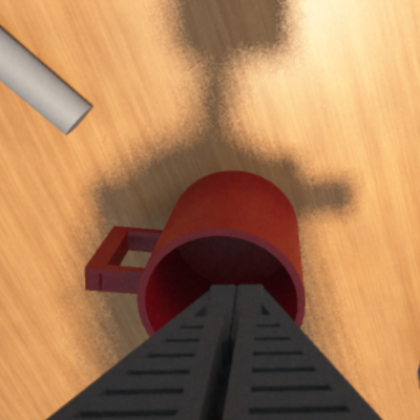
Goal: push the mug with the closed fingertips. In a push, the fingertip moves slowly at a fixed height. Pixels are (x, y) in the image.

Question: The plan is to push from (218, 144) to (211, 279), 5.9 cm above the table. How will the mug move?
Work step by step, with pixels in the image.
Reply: In the image, it goes mostly down.
The center of mass is at (218, 257). Projected to the push's height, it's at (214, 277).
The push's line passes through the center of mass.
Pushing down, through the center of mass, slides it with almost no turn.
Answer: It slides along with almost no turn.
